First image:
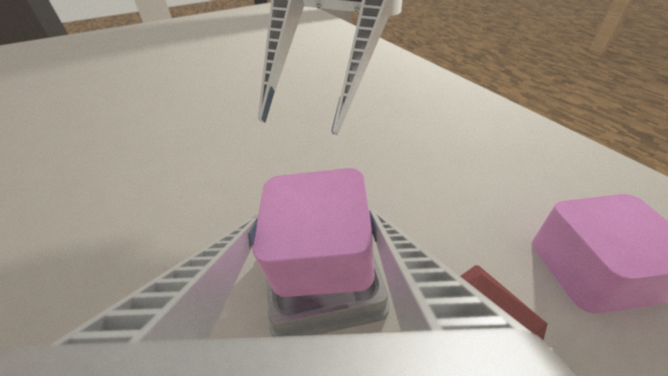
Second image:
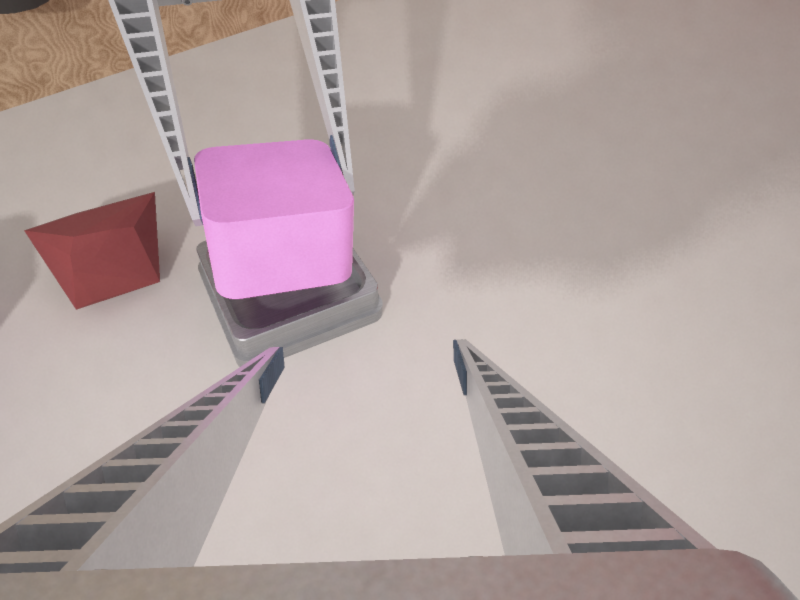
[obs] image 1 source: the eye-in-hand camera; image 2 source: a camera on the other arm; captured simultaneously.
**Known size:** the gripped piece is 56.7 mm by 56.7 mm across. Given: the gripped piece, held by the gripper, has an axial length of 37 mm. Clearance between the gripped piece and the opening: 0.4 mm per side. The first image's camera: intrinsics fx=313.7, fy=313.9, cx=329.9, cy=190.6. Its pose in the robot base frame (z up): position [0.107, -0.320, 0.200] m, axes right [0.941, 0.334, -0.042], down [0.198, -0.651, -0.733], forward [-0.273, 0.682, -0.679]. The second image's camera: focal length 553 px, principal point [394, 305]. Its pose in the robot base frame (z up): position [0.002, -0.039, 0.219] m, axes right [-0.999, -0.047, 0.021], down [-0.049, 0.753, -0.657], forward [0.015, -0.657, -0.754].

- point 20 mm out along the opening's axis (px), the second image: [278, 232]
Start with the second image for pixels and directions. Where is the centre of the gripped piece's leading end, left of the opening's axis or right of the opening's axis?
left
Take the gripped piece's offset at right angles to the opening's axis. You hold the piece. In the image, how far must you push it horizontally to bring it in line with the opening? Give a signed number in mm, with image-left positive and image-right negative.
-1.7 mm
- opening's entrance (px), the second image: [284, 265]
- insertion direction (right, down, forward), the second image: [-0.02, 0.66, 0.75]
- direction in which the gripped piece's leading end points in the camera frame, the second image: [-0.08, 0.72, 0.69]
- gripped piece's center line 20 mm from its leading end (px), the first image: [317, 229]
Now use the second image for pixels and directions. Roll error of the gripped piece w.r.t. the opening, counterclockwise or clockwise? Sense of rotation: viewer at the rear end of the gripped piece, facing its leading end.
clockwise
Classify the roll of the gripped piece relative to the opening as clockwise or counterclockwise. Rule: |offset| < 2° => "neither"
clockwise
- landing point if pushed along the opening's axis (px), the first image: [323, 260]
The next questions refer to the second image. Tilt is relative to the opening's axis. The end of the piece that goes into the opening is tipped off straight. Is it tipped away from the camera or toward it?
toward
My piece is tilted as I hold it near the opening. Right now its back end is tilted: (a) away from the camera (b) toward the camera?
a
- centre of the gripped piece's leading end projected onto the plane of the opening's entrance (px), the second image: [281, 268]
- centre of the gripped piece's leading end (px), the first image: [322, 248]
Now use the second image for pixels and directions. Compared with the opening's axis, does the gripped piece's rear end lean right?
yes
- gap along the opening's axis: 11.3 mm
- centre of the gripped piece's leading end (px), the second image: [277, 250]
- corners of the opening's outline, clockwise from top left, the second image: [205, 246], [318, 211], [368, 285], [243, 331]
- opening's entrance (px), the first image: [320, 261]
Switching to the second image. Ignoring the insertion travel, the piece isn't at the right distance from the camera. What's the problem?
It's too close to the camera.
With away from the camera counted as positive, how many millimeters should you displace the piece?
1.2 mm
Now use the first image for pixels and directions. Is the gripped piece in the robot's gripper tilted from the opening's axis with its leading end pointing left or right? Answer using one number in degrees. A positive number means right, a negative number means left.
5.0
